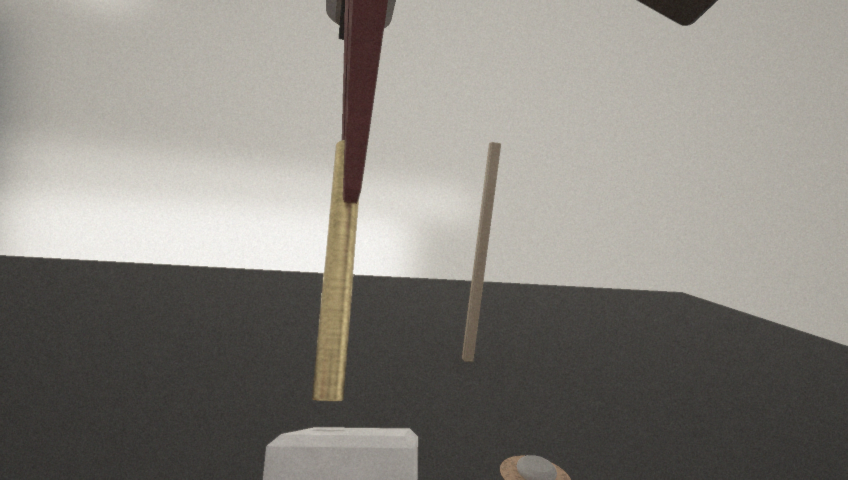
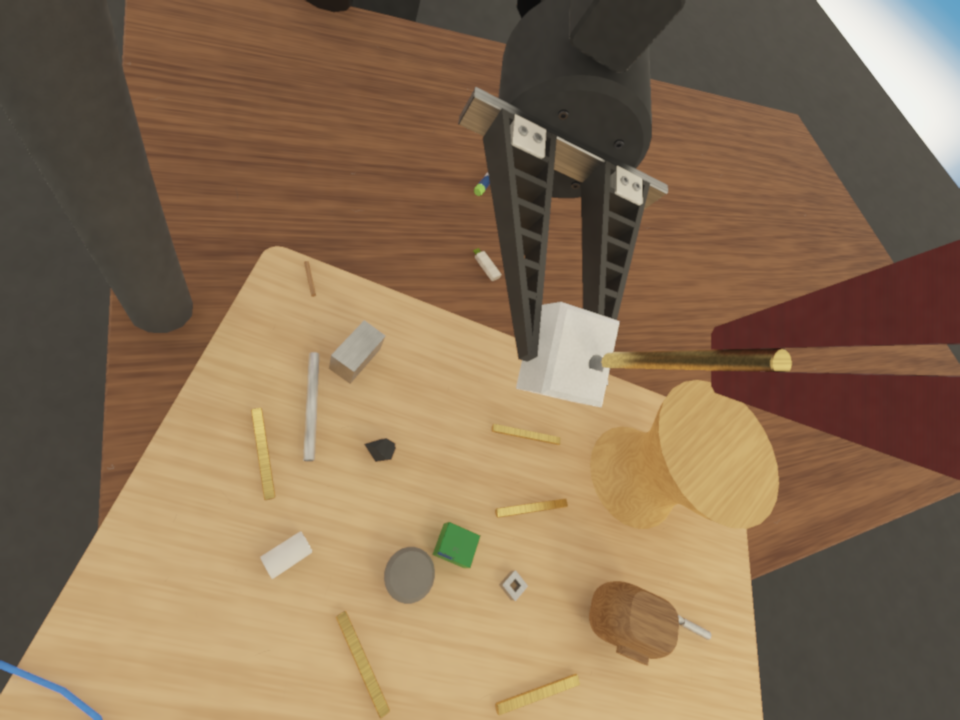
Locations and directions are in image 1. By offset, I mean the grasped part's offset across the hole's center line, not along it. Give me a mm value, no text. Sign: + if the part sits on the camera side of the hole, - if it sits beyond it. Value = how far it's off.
1
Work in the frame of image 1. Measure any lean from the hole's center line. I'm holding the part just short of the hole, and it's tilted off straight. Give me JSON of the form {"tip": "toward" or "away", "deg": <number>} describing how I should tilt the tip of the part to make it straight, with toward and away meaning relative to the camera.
{"tip": "toward", "deg": 1.7}
